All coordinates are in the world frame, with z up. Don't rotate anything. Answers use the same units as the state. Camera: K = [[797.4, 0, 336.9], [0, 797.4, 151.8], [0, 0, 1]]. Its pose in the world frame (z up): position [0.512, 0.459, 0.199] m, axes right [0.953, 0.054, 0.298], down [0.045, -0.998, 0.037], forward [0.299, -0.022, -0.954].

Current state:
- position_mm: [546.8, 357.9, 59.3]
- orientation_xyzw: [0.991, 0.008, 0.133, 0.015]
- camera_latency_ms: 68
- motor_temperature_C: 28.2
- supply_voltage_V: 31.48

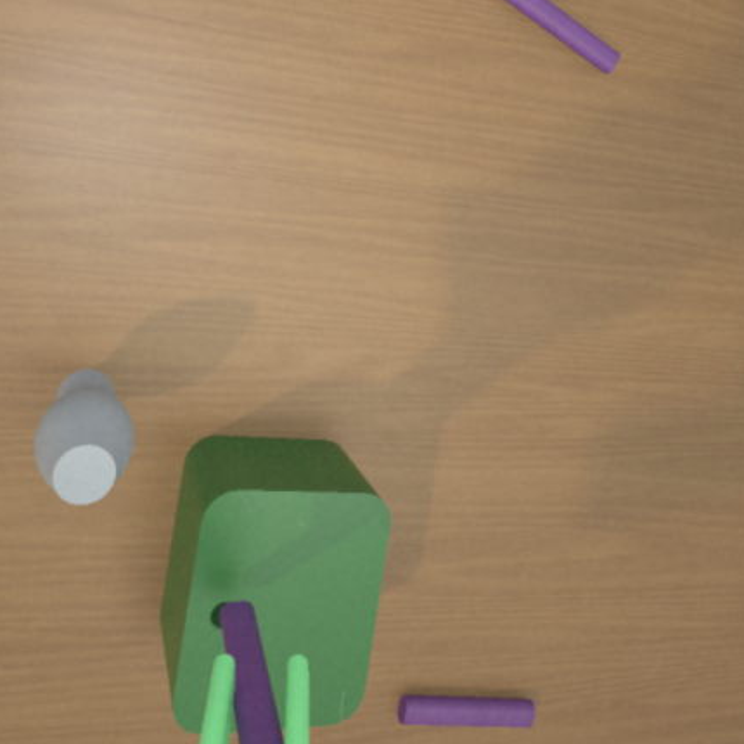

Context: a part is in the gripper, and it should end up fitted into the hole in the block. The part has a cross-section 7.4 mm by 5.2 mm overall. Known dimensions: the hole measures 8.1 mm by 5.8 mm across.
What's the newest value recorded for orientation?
[0.991, 0.008, 0.133, 0.015]
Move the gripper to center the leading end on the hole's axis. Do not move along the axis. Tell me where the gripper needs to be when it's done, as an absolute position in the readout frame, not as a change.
[546.7, 352.6, 59.3]
